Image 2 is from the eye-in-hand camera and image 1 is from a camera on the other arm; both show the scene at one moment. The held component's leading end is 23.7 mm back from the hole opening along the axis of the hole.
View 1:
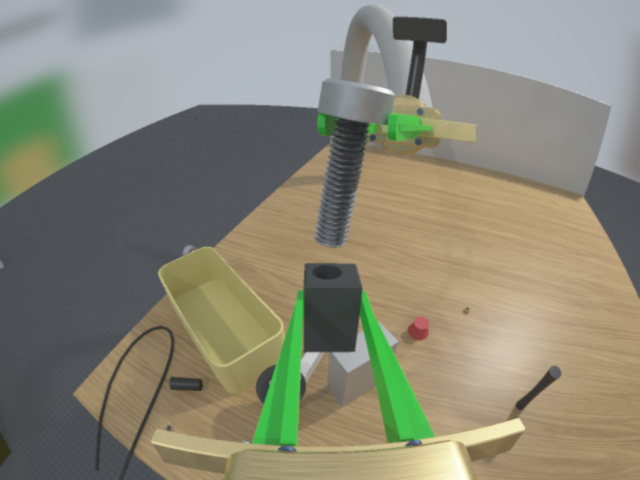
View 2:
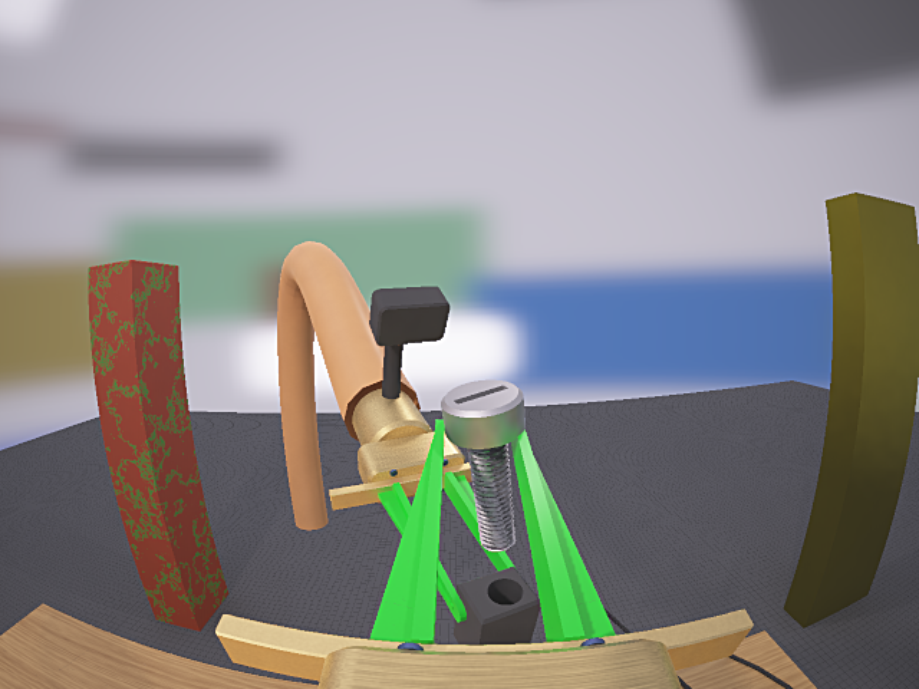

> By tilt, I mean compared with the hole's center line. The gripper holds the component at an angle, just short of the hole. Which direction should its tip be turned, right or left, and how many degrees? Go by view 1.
Right, 8 degrees
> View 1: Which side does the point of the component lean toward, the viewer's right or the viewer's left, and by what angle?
The viewer's left, 8°
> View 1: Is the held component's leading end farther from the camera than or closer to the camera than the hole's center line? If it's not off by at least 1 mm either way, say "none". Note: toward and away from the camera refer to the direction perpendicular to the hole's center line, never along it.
Closer
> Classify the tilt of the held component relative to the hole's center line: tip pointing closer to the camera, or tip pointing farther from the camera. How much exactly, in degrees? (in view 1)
Farther, 5°
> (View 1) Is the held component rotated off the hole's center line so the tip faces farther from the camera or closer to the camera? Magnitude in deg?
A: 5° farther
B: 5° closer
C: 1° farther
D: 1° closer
A
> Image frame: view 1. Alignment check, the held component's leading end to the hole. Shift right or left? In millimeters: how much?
Left, 1 mm
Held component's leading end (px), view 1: (329, 240)
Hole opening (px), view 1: (327, 272)
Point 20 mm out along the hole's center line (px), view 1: (328, 237)
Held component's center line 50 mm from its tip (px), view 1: (350, 136)
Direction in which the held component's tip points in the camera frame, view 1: [-0.15, 0.88, 0.44]
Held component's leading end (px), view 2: (498, 540)
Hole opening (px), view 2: (505, 591)
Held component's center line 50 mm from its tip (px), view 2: (487, 446)
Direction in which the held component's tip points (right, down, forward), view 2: [0.14, 0.95, 0.26]
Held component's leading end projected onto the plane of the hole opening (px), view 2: (493, 575)
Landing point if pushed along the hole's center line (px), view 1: (328, 282)
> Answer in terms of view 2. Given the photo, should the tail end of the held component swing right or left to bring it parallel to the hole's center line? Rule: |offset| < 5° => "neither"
Right
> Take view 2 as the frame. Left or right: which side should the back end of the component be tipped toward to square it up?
Right
